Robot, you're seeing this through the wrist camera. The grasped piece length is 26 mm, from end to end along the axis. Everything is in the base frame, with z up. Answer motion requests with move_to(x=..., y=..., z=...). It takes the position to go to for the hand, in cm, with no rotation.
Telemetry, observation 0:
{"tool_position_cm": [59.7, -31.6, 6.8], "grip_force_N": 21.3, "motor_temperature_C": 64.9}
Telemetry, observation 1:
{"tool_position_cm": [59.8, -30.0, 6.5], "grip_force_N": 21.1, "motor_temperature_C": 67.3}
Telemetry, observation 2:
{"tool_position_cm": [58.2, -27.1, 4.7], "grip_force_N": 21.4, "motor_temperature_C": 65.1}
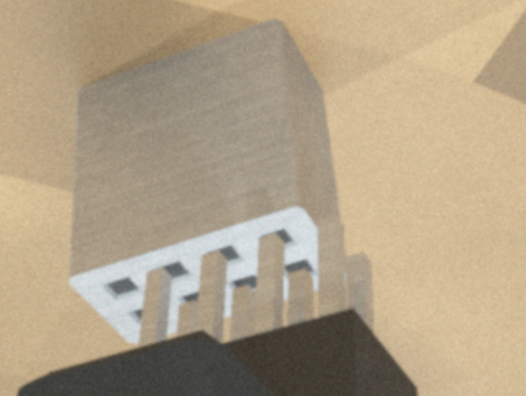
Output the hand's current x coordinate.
58.2 cm
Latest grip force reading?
21.4 N
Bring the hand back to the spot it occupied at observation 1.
move_to(x=59.8, y=-30.0, z=6.5)
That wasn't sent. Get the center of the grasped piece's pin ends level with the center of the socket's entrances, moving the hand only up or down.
move_to(x=58.2, y=-27.1, z=4.0)
